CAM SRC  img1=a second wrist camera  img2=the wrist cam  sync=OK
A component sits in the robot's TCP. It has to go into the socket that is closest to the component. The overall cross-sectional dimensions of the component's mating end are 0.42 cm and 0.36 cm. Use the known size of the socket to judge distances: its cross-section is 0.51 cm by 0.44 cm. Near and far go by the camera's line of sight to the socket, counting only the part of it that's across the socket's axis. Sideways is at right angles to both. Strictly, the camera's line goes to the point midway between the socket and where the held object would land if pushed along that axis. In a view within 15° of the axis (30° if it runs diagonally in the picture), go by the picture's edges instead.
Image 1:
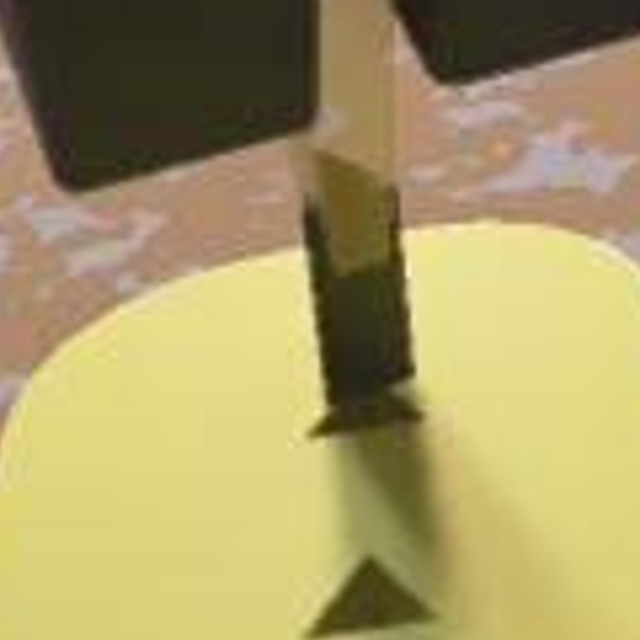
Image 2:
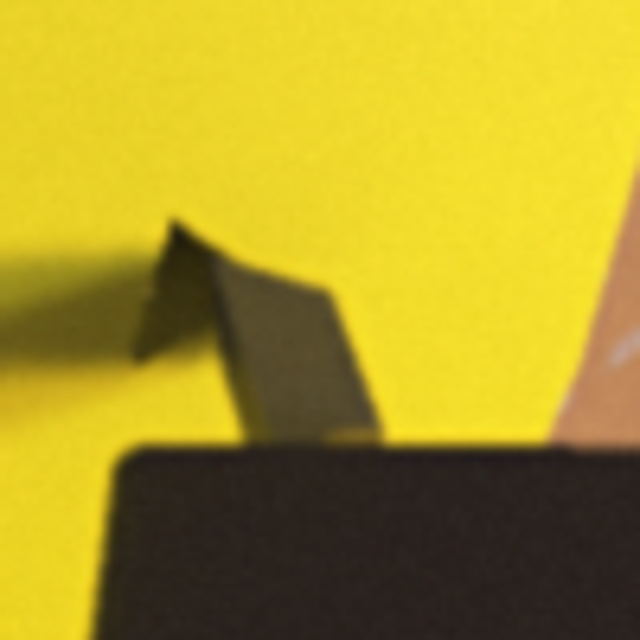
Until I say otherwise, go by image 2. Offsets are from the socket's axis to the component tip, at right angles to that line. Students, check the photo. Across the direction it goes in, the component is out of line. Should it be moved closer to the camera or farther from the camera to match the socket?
Closer

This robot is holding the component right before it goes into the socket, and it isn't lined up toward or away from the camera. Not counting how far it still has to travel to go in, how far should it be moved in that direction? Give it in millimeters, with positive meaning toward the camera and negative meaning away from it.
+1 mm

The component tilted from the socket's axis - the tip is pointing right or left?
Right
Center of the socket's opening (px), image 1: [364, 408]

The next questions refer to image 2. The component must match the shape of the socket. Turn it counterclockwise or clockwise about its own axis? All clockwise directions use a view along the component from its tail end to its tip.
Clockwise

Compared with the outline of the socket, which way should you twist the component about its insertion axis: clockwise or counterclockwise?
Twist it clockwise.
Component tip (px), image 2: [253, 301]
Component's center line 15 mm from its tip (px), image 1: [328, 88]
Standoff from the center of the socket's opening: 0 mm
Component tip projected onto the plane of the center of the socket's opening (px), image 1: [362, 385]
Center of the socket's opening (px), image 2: [194, 294]
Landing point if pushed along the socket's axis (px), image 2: [247, 292]
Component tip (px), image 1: [360, 376]

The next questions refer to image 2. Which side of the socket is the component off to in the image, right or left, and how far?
Right, 1 mm
